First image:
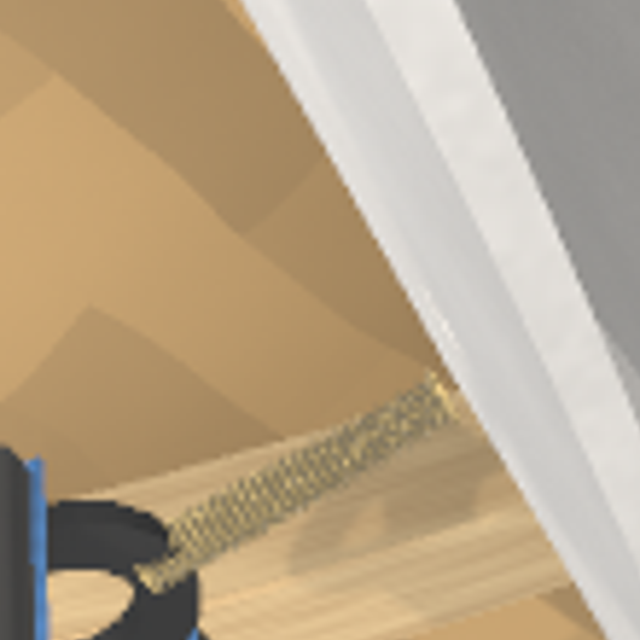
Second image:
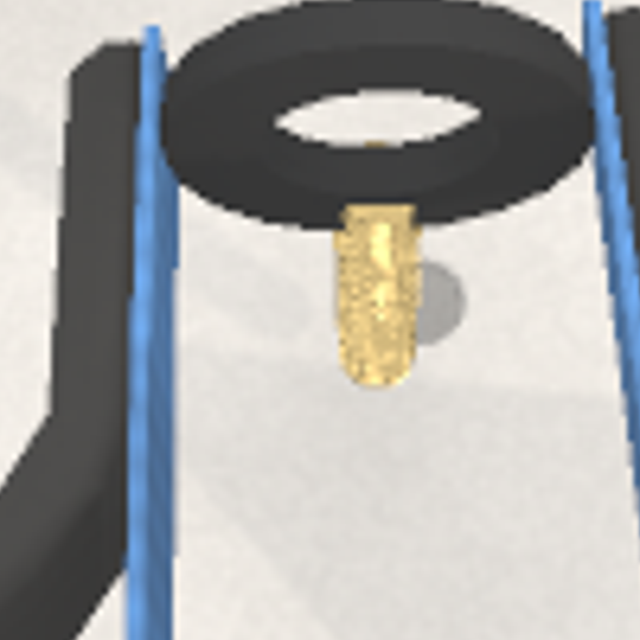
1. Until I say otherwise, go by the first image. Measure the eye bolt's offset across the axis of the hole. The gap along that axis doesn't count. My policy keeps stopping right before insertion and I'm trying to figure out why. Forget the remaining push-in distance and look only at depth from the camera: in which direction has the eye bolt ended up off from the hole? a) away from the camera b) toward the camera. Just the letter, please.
b

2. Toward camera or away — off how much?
1.2 mm toward the camera.

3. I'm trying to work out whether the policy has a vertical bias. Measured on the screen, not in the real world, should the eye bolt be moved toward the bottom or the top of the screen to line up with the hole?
Top
